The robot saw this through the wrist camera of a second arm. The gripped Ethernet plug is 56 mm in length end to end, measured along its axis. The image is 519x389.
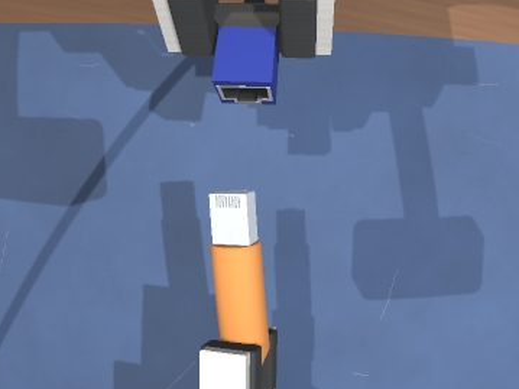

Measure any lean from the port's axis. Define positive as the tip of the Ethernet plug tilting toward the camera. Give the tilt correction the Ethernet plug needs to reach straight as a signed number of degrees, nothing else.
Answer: -18
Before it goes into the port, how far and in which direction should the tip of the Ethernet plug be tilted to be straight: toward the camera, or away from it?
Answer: 18° away from the camera
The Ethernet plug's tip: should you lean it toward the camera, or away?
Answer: away
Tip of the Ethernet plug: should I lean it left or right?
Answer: Right.
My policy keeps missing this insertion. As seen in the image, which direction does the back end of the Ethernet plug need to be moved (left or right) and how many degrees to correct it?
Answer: Left, 8 degrees
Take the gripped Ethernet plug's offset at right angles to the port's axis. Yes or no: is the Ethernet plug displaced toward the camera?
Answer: No
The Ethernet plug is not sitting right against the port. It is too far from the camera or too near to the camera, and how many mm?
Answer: Too far from the camera, by 19.8 mm.
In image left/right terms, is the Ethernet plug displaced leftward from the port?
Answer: Yes
